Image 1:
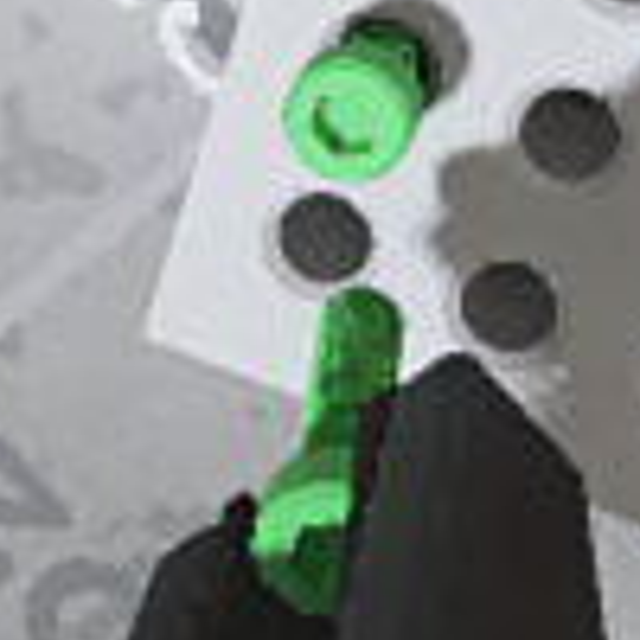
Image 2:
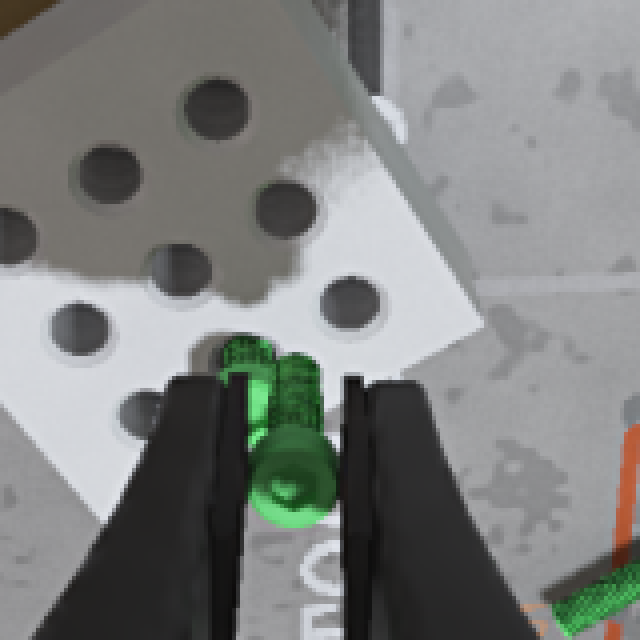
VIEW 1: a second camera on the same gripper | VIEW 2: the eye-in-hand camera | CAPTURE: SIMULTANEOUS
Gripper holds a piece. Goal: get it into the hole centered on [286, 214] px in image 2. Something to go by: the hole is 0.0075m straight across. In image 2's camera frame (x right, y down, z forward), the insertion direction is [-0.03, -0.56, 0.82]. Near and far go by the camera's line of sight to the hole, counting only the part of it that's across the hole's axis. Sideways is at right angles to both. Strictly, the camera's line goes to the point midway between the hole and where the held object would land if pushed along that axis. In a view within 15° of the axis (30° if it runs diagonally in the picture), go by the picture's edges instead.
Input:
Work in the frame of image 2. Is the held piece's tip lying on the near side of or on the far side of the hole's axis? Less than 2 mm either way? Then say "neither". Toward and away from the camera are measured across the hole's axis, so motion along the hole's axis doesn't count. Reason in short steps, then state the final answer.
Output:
Image 2: tip at (296, 375), hole at (286, 214)
Image 1: tip at (362, 321), hole at (506, 313)
Let g be the gap along the axis, d the offset away from image 2's camera, and s the offset to the right in image 2
s ≈ -0.2 mm
In image 2 it looks 17.7 mm out along the axis: 0.44 g + 0.9 d = 17.7
In image 1 it looks 4.1 mm out along the axis: 0.43 g - 0.4 d + 0.81 s = 4.1
Solving: g = 19.4 mm, d = 10.2 mm
Final answer: far side
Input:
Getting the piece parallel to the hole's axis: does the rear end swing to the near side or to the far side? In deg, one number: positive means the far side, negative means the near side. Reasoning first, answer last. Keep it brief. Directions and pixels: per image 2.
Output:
If it were straight, the piece would be seen about 31° from end-on
It's seen about 22° from end-on
Its rear end leans 31 - 22 = 9° to the near side, so its tip points to the far side
Final answer: 9
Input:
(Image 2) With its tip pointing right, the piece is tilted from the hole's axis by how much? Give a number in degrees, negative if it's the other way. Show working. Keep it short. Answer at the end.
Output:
Tip at (296, 375)
20 mm back along its center line: (294, 451)
If it were straight, that would be at (303, 477)
The difference has a component of 7.4 px left
At about 9.92 px/mm, that's 7.4 / 9.92 = 0.7 mm
Its rear end leans asin(0.7 / 20) = 2° that way, so its tip points right
Final answer: 2
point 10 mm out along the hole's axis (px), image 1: (484, 369)
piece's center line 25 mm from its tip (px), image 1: (335, 525)
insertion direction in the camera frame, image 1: [0.21, -0.25, 0.94]
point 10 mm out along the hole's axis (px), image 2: (289, 254)
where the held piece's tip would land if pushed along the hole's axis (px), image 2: (290, 290)
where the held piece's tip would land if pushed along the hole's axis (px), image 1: (414, 215)
